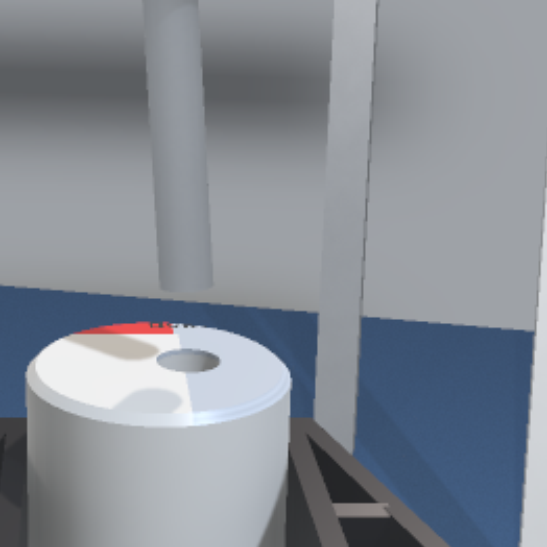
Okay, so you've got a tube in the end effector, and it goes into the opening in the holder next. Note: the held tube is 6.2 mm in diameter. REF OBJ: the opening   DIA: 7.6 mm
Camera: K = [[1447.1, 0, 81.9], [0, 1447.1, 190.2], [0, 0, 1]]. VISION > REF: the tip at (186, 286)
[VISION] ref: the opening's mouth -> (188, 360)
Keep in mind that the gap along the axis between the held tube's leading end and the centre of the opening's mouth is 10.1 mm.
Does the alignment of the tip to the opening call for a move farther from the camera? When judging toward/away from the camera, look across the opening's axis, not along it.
Yes

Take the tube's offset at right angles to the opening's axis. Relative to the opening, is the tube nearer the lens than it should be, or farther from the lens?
Nearer

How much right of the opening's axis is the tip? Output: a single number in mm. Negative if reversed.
-0.4

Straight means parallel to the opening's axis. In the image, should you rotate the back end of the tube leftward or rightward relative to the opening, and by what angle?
Rightward, 4.2°

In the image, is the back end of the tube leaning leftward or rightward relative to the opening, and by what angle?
Leftward, 4.2°

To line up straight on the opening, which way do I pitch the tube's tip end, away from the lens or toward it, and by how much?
Away from the lens, 4.7°

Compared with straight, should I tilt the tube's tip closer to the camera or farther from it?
Farther from the camera.

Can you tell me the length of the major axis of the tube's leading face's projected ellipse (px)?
54 px

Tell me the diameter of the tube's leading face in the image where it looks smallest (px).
13 px

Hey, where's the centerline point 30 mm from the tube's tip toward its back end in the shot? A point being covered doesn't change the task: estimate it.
(171, 24)

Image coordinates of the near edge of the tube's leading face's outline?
(186, 292)

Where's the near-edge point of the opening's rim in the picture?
(188, 372)

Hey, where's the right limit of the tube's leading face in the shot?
(213, 284)

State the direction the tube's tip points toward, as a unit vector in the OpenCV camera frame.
[0.07, 0.98, 0.17]

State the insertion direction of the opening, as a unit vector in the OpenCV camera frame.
[0.00, 0.97, 0.25]

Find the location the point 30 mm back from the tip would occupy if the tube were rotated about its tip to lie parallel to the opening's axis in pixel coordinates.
(191, 26)

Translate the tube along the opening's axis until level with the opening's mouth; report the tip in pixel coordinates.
(185, 368)
